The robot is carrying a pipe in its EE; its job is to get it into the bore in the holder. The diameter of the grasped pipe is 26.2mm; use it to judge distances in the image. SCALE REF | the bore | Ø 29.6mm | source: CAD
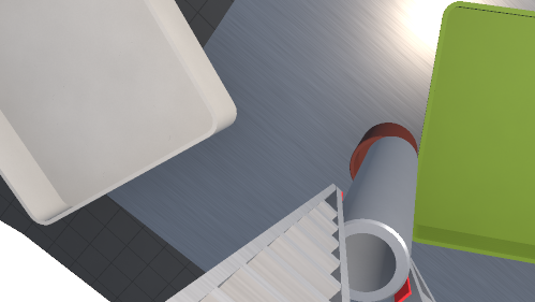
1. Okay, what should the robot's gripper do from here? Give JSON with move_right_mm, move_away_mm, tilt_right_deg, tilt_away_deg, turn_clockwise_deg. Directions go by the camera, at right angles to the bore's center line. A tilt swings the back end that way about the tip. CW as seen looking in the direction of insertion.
{"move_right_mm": -3.6, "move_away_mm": 6.9, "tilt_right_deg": -1, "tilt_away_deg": 1, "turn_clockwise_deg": 0}
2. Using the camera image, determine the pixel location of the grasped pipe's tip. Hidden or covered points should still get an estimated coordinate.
(391, 162)
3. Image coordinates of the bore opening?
(381, 168)
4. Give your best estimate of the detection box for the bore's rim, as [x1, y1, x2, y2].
[353, 140, 410, 195]
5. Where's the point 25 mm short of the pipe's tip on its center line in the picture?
(388, 175)
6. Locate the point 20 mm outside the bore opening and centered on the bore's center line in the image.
(377, 180)
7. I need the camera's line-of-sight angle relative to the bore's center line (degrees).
17
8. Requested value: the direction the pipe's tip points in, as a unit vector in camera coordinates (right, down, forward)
[0.13, -0.29, 0.95]
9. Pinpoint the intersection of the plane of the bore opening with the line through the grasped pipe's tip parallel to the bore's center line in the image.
(392, 158)
